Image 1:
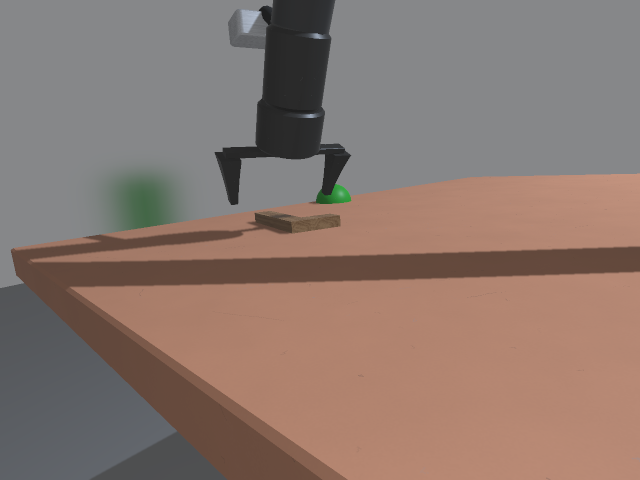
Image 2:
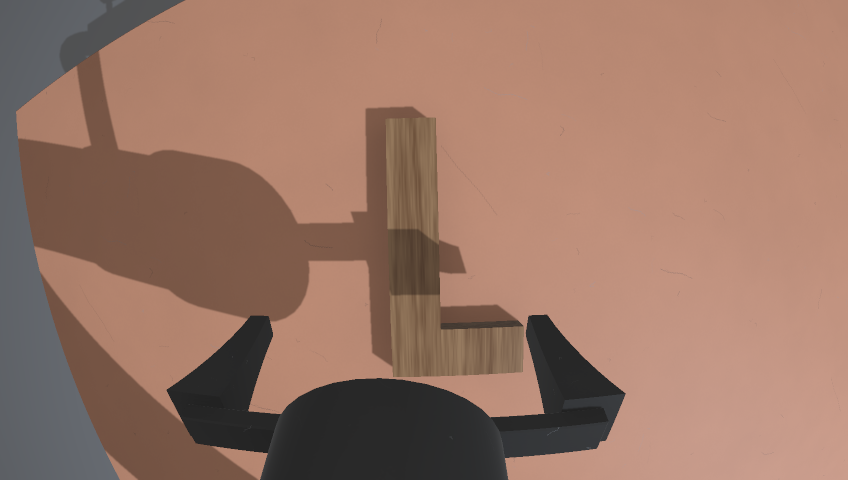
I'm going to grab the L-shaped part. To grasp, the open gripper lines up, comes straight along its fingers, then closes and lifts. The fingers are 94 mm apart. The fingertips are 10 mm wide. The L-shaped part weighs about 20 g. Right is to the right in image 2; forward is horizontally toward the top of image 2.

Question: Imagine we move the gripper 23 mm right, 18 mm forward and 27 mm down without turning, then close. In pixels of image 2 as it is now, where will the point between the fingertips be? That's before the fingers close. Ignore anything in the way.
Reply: (456, 270)

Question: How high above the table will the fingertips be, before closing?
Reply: 6 mm

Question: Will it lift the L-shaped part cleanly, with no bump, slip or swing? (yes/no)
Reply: yes
